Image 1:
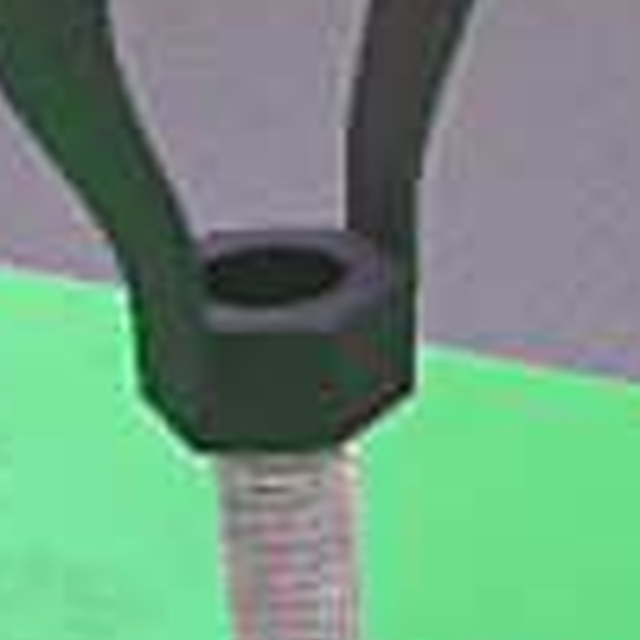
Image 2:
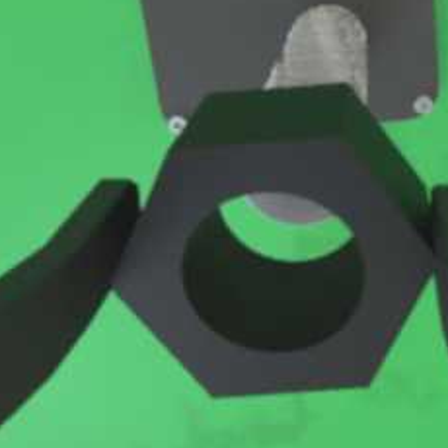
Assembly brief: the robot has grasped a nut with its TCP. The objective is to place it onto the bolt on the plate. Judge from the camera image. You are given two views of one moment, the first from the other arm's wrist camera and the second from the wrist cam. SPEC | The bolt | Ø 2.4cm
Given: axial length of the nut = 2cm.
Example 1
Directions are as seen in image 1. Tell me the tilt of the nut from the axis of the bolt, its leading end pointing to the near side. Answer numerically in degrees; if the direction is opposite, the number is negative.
0
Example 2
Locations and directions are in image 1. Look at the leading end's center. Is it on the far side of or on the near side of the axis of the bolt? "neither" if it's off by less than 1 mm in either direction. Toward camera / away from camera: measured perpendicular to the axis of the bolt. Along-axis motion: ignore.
neither
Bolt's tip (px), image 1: (279, 443)
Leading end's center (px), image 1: (276, 395)
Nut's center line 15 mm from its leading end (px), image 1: (270, 308)
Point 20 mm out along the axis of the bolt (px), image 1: (272, 329)
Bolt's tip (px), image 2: (298, 170)
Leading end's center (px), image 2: (292, 195)
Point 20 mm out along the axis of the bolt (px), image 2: (282, 236)
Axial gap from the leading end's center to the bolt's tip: 9 mm
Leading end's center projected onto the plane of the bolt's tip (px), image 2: (298, 170)
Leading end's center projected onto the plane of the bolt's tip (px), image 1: (279, 443)
